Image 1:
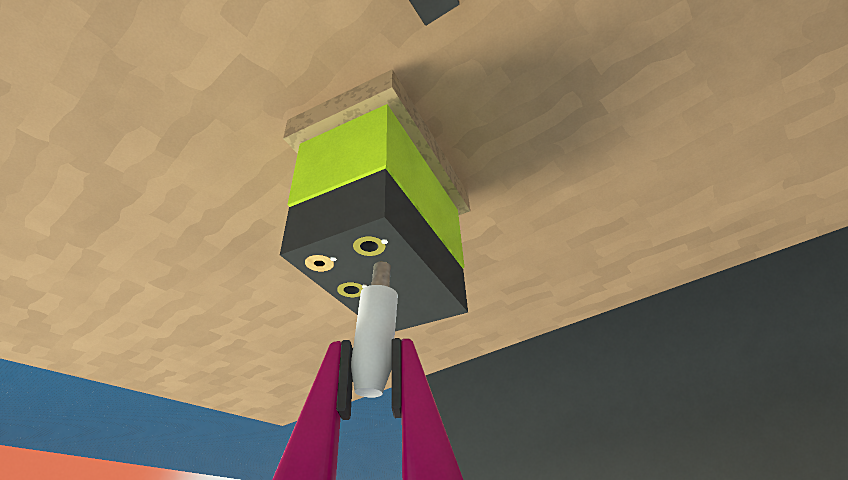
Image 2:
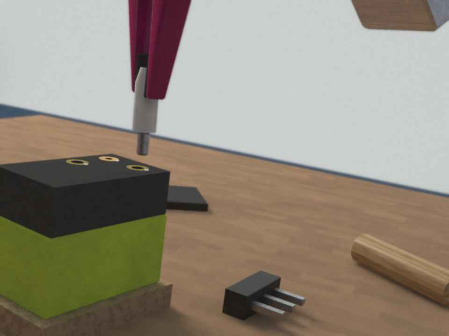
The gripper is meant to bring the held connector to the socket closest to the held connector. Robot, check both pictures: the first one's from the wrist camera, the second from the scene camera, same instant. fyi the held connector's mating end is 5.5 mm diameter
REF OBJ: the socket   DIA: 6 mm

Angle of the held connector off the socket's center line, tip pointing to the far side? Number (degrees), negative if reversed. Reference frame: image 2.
-3.9
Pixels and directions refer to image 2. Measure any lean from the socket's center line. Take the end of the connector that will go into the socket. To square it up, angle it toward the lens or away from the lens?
Away from the lens
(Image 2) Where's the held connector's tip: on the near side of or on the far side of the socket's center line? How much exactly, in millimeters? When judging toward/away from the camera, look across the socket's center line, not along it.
Near side, 4.2 mm
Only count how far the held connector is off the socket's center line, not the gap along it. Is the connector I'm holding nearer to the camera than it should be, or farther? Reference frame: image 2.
It's nearer than it should be.
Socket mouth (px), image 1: [369, 246]
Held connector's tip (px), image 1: [382, 264]
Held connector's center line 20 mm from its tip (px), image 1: [376, 321]
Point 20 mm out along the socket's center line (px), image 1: [366, 299]
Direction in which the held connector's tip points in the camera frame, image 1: [0.05, -0.78, 0.62]
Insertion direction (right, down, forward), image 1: [-0.03, -0.78, 0.63]
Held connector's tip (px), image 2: [142, 155]
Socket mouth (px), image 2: [137, 167]
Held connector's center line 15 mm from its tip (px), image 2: [144, 123]
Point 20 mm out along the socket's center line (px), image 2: [141, 126]
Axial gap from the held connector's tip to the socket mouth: 7.3 mm
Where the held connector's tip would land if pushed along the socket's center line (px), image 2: [140, 170]
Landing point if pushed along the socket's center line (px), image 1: [383, 246]
